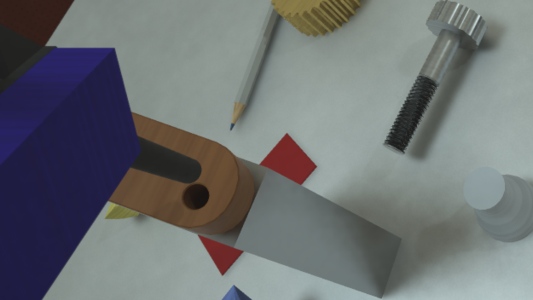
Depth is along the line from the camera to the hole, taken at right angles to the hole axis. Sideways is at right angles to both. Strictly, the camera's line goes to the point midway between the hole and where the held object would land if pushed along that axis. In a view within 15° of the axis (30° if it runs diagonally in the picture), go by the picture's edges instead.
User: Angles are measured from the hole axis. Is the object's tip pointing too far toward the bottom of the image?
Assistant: No

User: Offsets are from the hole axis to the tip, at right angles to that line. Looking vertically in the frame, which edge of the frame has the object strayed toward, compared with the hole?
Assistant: The top edge

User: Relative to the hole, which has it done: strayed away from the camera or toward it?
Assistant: toward

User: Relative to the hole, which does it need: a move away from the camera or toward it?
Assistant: away

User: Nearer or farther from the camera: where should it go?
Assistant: farther
